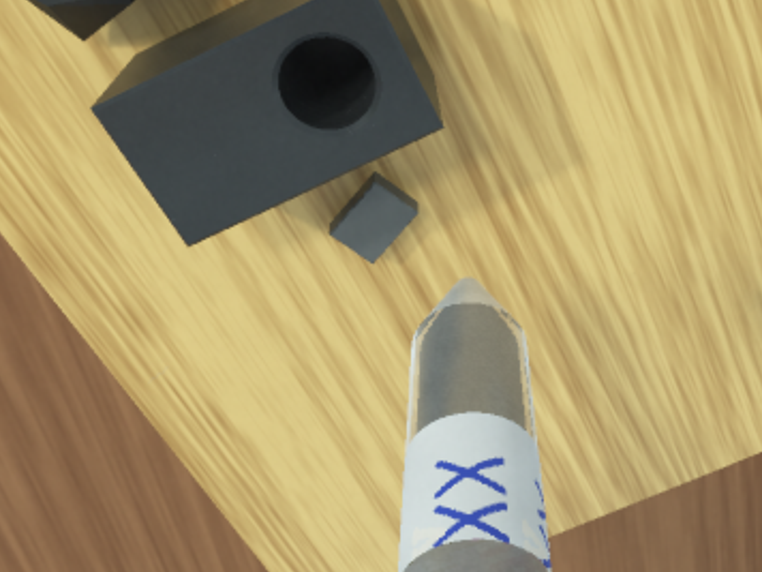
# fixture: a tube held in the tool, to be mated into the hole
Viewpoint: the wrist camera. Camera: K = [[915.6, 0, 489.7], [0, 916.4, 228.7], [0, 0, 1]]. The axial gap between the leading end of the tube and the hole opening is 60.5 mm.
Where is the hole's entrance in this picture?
(327, 86)
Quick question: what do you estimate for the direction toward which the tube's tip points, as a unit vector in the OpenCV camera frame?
[-0.03, -0.53, 0.85]
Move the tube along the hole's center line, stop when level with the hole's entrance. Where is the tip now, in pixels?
(449, 182)
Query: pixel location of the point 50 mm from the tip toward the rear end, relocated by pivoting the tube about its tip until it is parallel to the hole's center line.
(492, 426)
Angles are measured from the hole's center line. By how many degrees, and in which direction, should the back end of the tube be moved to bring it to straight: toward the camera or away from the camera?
6°, toward the camera
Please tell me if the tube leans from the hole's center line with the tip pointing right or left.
right
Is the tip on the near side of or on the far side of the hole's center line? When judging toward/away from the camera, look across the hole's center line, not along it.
far side
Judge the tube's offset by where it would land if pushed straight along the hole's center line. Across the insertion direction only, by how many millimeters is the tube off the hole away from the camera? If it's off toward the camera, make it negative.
+29.6 mm
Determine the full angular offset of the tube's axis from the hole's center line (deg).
7°
